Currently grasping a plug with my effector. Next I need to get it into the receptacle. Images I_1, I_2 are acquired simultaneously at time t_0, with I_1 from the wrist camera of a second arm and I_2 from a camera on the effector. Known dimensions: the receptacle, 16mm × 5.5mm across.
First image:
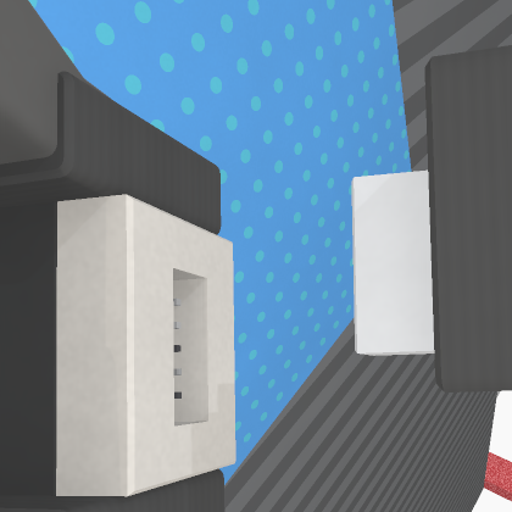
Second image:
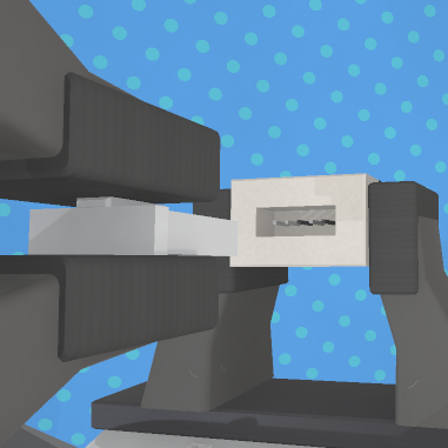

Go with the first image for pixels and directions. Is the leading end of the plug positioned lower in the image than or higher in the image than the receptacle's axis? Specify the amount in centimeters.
Higher, 0.7 cm

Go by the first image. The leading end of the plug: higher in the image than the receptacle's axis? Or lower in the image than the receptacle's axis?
Higher

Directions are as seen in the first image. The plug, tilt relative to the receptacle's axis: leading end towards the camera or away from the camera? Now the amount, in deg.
Towards, 0.7°

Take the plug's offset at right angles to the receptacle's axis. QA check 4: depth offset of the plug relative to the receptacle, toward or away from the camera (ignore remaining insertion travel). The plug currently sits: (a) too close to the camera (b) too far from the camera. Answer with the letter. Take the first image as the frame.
a

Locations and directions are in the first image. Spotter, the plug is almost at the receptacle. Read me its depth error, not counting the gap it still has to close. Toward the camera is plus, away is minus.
+3 mm
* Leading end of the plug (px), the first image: (361, 270)
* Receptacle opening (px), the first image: (191, 347)
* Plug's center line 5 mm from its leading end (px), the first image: (414, 267)
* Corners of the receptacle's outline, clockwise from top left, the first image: (173, 267), (206, 278), (208, 421), (174, 426)
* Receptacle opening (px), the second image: (295, 221)
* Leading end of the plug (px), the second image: (191, 239)
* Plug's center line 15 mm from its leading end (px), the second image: (104, 232)
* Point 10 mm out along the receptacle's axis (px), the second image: (266, 216)
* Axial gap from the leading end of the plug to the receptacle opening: 2.0 cm
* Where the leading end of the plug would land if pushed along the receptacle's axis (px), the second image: (265, 244)
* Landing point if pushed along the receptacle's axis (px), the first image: (163, 284)

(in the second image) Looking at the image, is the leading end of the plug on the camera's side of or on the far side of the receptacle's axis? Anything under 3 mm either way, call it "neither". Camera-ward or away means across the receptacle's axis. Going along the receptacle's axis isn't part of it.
Far side
